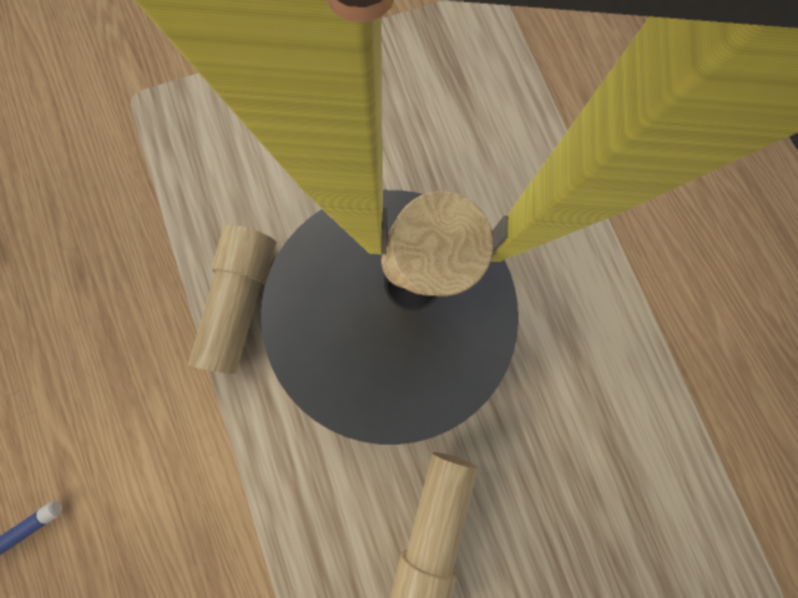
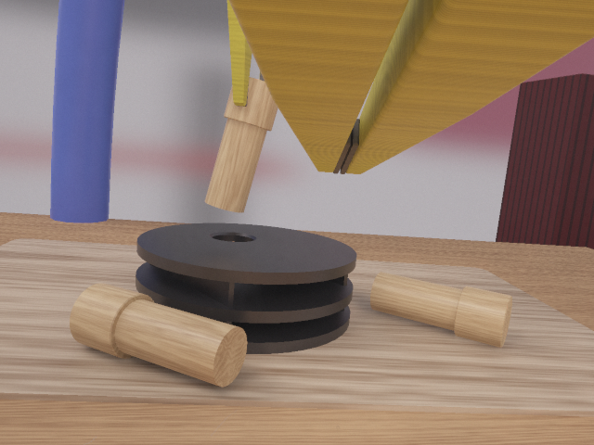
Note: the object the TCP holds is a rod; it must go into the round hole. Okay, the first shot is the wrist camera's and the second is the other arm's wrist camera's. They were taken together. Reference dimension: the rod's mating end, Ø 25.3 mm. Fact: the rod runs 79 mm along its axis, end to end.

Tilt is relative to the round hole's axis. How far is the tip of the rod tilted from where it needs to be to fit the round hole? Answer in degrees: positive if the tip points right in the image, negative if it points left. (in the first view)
-4°

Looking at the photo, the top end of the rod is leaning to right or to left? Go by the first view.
right

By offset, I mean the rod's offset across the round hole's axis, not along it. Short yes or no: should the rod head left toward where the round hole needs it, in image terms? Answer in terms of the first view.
No

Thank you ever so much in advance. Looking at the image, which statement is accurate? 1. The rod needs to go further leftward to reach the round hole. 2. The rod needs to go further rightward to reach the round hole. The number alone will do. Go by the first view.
2

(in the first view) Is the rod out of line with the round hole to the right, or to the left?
left

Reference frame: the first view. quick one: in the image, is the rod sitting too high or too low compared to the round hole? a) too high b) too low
a

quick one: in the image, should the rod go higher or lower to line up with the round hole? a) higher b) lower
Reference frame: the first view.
b

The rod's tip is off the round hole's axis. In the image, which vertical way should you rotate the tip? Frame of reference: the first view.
Down

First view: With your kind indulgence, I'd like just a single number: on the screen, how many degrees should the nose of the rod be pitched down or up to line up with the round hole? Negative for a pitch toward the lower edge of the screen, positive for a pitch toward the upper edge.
-11°
